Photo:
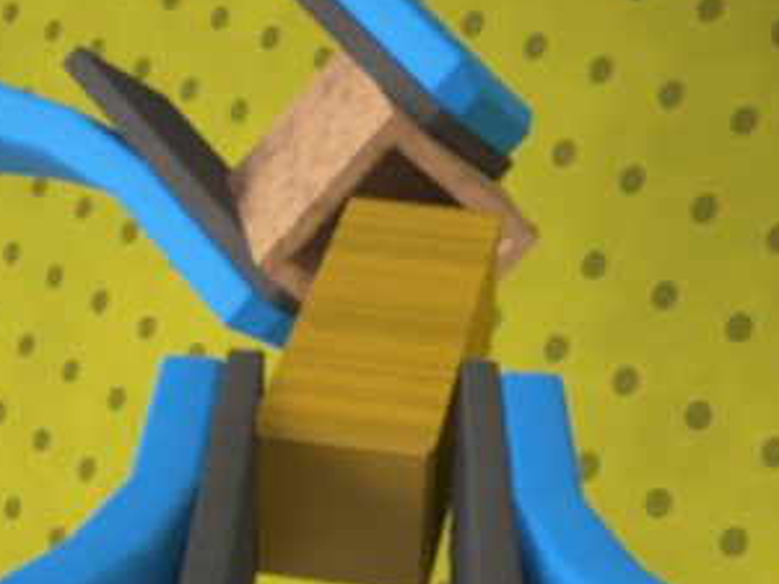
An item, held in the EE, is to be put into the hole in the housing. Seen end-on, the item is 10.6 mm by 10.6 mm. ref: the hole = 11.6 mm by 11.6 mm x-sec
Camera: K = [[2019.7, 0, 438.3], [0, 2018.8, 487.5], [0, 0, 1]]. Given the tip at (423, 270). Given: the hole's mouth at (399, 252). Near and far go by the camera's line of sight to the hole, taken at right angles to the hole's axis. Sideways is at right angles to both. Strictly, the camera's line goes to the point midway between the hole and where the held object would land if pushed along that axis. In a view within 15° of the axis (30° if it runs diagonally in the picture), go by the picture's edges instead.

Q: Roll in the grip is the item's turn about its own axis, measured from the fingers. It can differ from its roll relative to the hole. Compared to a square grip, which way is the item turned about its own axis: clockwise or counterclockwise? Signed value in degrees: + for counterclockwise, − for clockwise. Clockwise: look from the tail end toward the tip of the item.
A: 0.6

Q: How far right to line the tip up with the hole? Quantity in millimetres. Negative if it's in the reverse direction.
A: -1

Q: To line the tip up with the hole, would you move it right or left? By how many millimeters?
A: 1 mm left

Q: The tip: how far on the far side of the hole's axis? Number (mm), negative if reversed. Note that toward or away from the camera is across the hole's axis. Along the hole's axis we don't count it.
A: -2

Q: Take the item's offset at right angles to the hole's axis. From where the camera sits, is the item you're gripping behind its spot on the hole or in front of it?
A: In front

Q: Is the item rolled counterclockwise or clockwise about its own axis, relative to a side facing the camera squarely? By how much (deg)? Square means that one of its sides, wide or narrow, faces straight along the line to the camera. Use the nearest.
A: 14.2 degrees counterclockwise

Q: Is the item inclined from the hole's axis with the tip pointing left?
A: No

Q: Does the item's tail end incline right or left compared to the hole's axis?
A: Left
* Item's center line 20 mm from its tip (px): (374, 413)
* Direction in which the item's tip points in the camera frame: [0.15, -0.54, 0.83]
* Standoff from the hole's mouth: 9 mm
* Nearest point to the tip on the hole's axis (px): (421, 294)
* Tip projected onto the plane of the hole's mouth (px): (401, 228)
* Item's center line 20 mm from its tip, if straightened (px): (481, 379)
